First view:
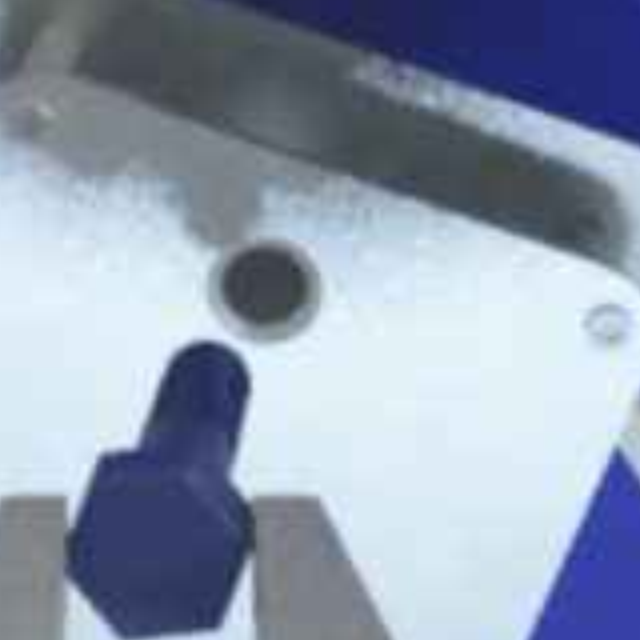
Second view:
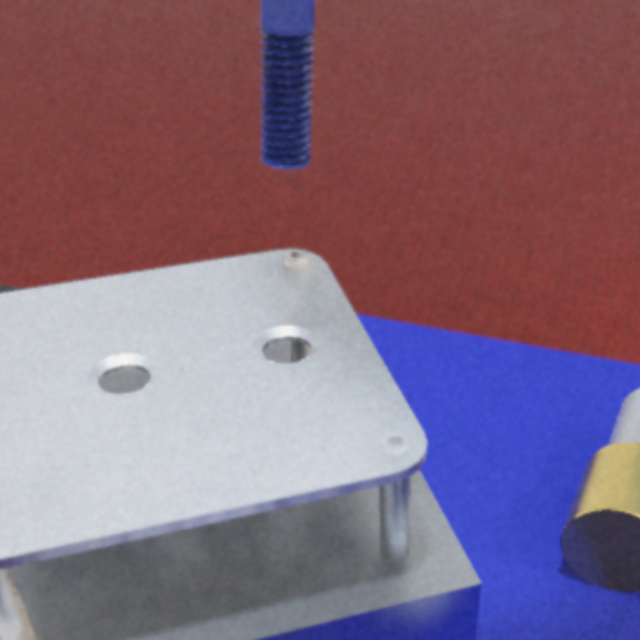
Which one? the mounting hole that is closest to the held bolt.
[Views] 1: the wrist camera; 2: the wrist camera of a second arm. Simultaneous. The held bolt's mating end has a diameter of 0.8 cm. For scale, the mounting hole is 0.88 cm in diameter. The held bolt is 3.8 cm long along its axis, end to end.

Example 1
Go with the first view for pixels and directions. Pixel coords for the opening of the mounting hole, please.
(263, 291)
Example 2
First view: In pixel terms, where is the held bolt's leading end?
(207, 380)
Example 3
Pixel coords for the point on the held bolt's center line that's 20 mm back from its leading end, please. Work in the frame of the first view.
(182, 464)
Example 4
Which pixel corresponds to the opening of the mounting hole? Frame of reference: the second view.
(286, 344)
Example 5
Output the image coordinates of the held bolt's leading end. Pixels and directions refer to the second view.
(285, 162)
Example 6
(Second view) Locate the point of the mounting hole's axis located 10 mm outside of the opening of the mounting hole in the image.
(282, 294)
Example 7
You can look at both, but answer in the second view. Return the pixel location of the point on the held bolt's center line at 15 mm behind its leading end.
(287, 59)
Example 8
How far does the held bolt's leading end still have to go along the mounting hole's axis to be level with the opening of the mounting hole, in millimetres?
30.0 mm
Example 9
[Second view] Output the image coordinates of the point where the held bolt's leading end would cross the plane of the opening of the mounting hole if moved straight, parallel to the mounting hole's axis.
(297, 324)
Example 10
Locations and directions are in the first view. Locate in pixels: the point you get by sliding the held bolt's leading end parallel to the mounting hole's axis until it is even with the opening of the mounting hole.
(223, 243)
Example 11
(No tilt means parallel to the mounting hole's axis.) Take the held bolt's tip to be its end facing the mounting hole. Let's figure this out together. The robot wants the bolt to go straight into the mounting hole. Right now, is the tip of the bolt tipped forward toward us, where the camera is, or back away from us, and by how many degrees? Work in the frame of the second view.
Forward toward us, 6.4 degrees.
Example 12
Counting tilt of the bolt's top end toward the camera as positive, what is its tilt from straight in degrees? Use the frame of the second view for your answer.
-6.4°
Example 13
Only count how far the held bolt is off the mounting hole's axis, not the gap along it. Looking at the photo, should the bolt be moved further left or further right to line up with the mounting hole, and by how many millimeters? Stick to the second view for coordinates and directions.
Further left, 2.2 mm
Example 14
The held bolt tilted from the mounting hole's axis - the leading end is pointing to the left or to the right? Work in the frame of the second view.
left
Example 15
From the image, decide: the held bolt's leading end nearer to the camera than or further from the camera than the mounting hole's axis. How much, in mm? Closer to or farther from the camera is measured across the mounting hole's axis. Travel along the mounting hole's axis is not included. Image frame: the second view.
further, 6.1 mm
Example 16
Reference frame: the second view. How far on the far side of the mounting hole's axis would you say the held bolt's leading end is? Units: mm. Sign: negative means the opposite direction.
6.1
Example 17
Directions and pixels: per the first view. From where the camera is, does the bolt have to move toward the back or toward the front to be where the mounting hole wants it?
back
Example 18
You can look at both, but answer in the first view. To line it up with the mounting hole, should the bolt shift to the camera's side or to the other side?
the other side
